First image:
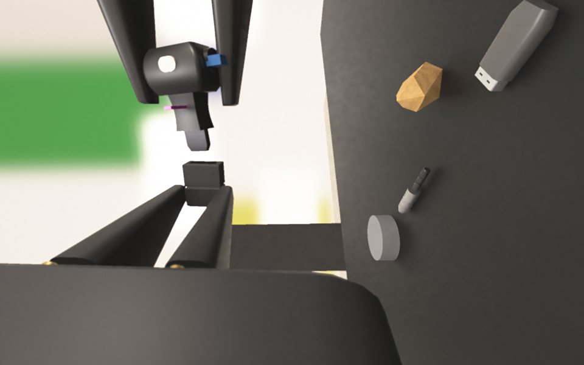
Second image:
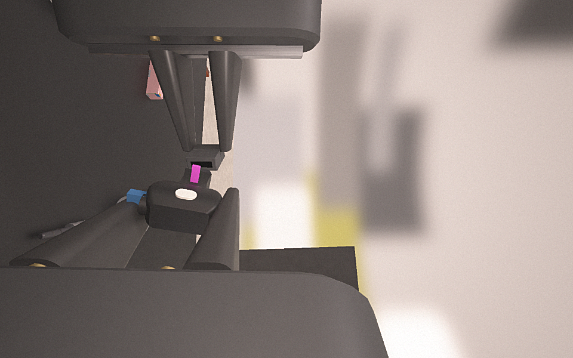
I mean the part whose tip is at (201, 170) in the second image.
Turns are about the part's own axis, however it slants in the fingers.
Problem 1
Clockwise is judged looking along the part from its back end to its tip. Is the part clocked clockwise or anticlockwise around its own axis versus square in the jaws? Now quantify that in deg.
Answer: Clockwise, 16.0 deg

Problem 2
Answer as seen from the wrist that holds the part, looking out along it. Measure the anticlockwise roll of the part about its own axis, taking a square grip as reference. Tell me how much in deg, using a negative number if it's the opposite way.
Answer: -16.0

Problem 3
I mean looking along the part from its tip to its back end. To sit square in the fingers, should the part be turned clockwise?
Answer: Yes

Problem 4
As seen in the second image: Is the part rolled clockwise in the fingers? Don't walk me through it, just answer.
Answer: Yes
